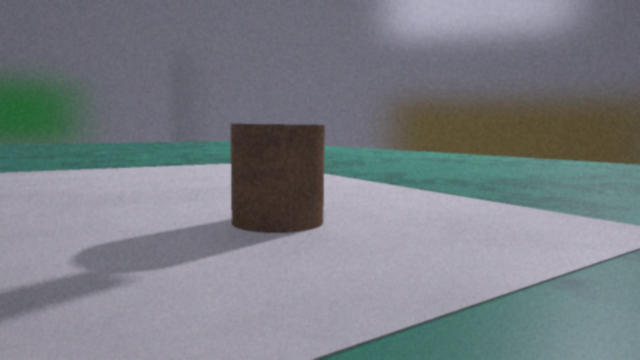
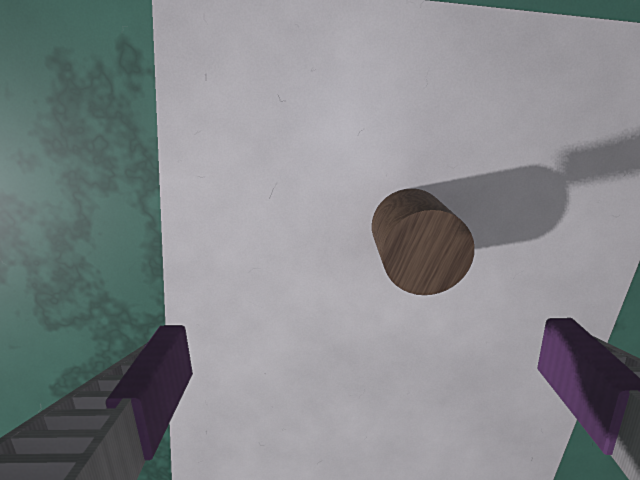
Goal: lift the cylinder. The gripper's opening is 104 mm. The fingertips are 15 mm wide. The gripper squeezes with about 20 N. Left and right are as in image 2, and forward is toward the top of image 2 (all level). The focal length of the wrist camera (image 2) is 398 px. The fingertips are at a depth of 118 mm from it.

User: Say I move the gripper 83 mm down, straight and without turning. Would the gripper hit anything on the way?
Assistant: Yes

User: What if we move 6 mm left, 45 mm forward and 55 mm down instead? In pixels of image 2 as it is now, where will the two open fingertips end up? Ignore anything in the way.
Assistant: (207, 169) and (474, 162)

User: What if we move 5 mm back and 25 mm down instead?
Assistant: (213, 320) and (501, 314)

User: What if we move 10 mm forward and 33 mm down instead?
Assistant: (215, 273) and (498, 267)

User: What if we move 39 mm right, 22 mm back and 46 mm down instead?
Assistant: (320, 330) and (566, 325)

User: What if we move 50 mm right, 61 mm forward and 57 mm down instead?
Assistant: (351, 127) and (628, 119)

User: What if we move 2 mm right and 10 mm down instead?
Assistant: (205, 331) and (530, 325)

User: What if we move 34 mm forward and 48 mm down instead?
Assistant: (219, 201) and (492, 194)
